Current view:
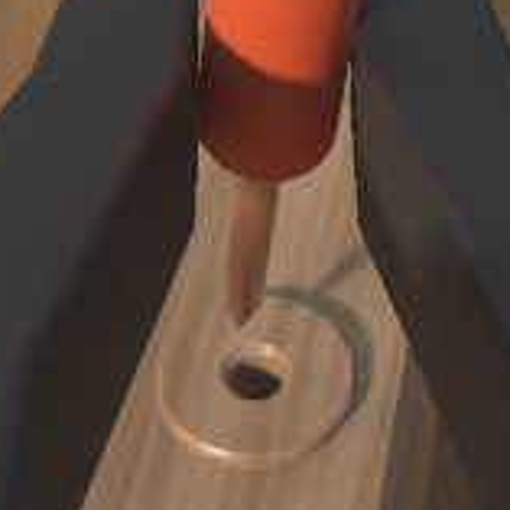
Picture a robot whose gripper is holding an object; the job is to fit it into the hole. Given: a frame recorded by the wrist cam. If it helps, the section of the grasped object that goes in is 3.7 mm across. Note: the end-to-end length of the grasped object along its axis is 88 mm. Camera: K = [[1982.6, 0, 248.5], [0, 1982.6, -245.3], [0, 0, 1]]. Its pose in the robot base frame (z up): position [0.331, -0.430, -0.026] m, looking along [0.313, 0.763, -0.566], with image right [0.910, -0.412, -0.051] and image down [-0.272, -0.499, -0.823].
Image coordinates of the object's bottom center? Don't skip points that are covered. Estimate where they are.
(238, 327)
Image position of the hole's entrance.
(255, 371)
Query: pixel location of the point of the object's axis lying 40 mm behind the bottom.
(273, 72)
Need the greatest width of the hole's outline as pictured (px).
54 px
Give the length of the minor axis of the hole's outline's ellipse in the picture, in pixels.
44 px
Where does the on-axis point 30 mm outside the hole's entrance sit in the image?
(238, 139)
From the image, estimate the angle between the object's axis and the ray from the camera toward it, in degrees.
29°
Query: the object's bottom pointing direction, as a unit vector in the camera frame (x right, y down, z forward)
[-0.07, 0.70, 0.71]
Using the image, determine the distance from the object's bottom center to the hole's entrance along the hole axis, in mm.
3.2 mm
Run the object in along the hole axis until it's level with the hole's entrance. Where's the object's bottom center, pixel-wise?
(240, 350)
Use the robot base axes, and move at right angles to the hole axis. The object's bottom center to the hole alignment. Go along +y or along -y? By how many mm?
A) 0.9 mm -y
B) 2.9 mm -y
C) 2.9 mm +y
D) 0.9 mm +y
B
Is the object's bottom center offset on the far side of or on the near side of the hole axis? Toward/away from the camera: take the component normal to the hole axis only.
far side
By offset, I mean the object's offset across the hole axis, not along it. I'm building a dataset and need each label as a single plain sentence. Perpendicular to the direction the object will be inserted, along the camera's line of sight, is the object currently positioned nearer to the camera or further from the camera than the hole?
It is positioned further from the camera.
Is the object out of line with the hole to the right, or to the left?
left
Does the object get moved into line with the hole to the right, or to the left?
right
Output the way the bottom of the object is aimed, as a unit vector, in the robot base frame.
[-0.03, 0.22, -0.97]
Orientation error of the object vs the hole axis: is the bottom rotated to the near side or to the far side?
far side
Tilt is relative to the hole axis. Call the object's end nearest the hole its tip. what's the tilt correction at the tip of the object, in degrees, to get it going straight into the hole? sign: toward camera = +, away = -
+11°
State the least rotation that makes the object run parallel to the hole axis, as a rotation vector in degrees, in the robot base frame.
[-13, -2, 0]
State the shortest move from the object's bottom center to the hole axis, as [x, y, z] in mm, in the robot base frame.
[0.3, -2.9, 0.0]
